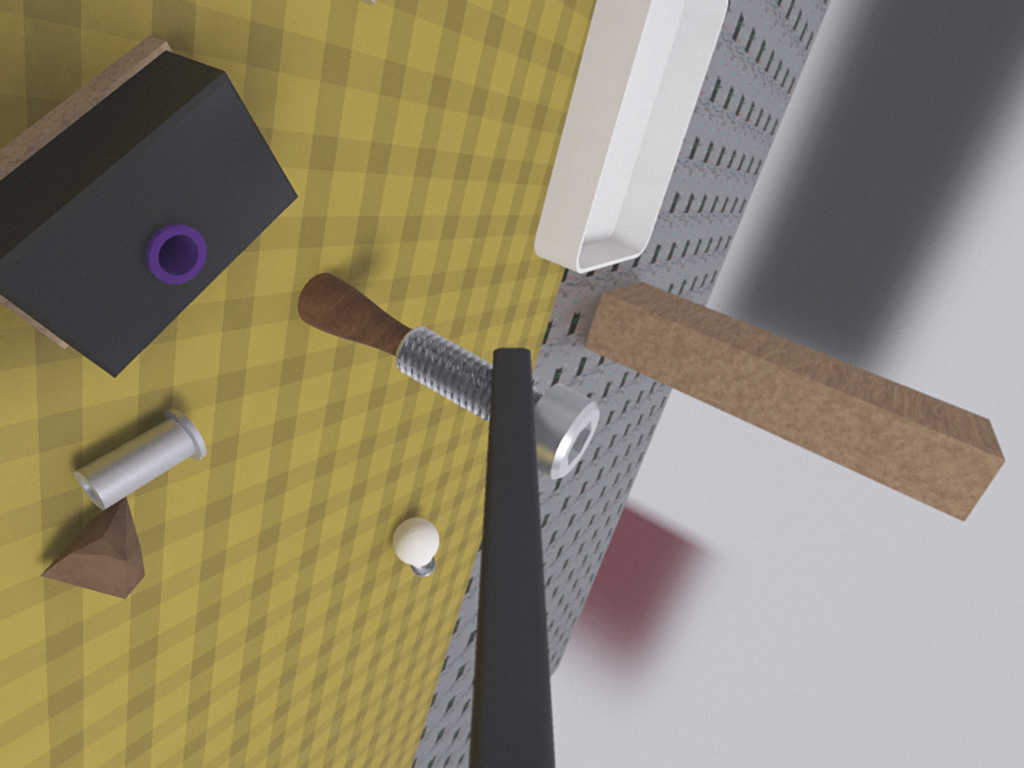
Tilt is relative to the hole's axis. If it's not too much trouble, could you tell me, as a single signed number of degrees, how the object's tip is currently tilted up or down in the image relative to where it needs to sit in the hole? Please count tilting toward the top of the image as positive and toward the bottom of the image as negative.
+2°
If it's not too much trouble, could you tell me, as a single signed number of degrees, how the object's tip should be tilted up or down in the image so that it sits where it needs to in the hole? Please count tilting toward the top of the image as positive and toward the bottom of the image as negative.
-2°
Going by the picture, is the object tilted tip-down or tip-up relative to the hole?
tip-up
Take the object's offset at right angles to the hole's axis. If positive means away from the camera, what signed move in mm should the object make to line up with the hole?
+9.3 mm
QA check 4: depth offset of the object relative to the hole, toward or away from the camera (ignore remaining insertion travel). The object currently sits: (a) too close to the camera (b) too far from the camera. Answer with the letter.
a
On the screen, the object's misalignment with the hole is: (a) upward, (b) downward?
(a) upward
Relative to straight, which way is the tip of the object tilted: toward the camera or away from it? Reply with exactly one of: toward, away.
toward
